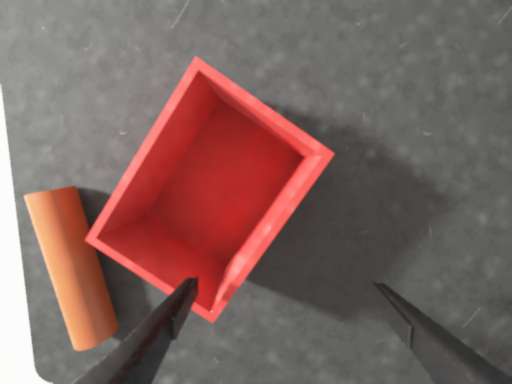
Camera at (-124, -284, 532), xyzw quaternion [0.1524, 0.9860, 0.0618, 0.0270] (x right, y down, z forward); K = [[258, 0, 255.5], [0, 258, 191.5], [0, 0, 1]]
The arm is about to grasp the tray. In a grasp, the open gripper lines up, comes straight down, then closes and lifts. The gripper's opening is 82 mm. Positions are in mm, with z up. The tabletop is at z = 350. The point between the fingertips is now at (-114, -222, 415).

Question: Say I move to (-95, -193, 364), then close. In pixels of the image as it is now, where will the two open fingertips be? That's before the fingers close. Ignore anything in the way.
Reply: (204, 294) and (323, 298)

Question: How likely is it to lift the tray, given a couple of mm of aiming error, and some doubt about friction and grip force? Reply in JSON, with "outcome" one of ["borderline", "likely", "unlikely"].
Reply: {"outcome": "unlikely"}
